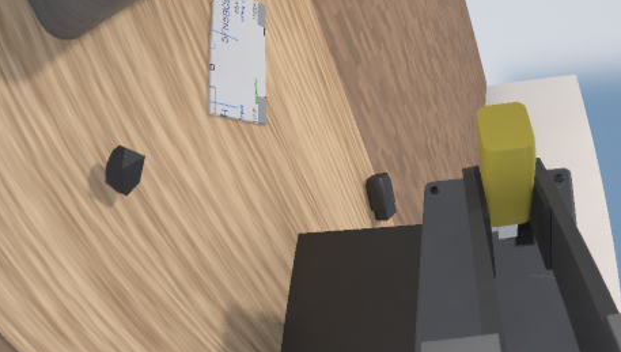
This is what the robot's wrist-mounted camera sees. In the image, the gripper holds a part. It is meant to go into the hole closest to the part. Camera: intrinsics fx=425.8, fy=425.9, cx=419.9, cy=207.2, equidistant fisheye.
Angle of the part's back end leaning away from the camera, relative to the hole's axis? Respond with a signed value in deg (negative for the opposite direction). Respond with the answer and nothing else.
2
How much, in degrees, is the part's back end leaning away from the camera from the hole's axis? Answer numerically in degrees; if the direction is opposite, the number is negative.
2
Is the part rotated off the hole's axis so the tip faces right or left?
left
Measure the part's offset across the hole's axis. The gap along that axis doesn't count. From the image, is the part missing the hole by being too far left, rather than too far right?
Yes
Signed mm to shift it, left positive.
-6 mm
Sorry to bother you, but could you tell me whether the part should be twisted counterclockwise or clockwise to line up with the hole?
Clockwise
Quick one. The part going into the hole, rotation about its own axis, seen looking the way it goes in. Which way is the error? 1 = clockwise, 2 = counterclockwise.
2
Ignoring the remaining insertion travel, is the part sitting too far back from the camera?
No.
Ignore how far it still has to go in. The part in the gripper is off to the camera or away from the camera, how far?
To the camera, 2 mm.
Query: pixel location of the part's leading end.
(505,224)
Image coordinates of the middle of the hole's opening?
(524,230)
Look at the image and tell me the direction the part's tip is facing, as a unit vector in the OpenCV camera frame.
[0.17, 0.50, 0.85]
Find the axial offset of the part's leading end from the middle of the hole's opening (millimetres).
16 mm
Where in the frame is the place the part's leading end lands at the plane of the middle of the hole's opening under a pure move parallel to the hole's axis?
(511,238)
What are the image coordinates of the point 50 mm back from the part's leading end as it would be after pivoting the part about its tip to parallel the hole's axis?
(477,152)
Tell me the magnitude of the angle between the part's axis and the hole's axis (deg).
10 degrees
